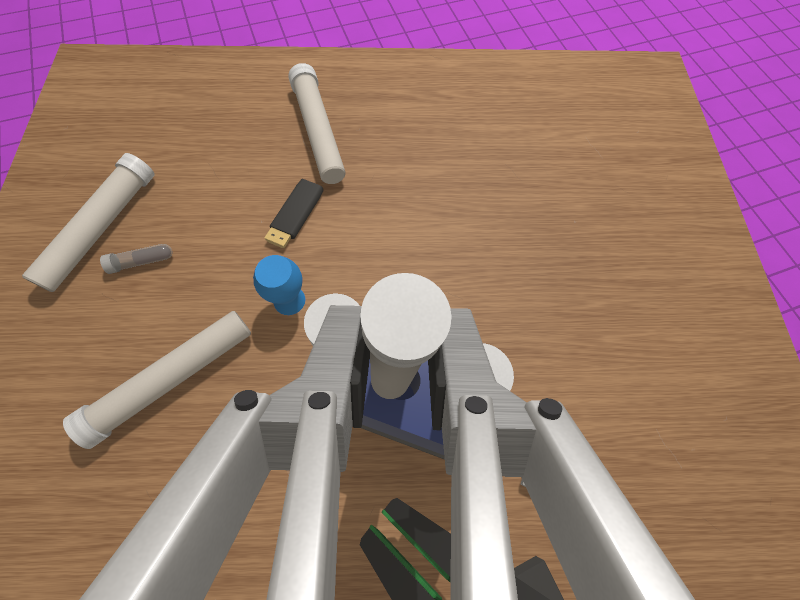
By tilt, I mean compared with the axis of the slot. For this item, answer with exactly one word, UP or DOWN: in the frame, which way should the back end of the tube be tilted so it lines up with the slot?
UP

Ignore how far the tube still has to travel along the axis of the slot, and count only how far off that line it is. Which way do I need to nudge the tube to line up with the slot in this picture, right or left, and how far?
Right, 5 mm

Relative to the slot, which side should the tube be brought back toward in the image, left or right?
Right

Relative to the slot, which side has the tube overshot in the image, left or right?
Left
